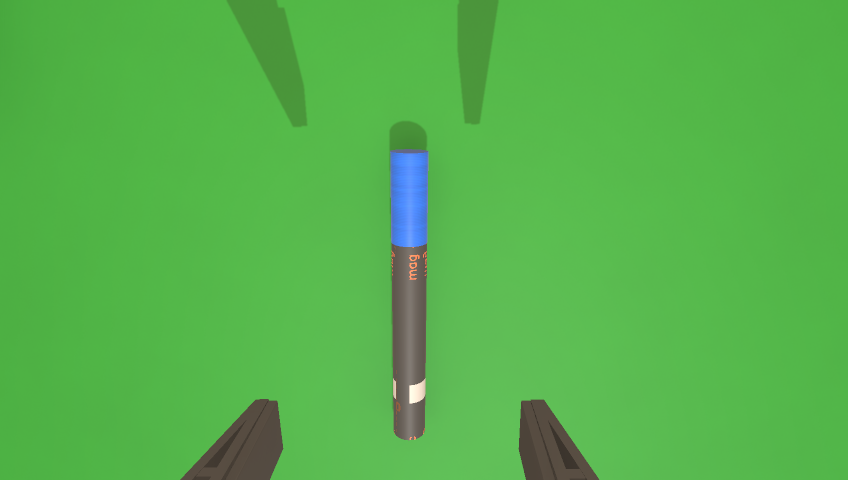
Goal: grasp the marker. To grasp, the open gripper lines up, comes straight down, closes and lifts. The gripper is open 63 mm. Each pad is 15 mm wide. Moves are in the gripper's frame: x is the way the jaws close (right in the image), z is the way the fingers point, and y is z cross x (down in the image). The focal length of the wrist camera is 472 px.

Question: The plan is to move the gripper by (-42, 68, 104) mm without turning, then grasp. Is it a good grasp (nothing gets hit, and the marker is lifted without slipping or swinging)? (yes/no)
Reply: no

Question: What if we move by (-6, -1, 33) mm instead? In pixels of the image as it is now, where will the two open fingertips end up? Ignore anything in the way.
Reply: (292, 356) and (483, 356)

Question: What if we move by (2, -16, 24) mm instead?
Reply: (306, 328) and (514, 327)

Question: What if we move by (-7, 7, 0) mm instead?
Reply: (258, 446) and (492, 447)

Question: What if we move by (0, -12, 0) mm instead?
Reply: (276, 385) and (521, 385)

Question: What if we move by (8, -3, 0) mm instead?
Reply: (310, 414) and (552, 414)

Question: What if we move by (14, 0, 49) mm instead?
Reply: (360, 335) and (535, 335)
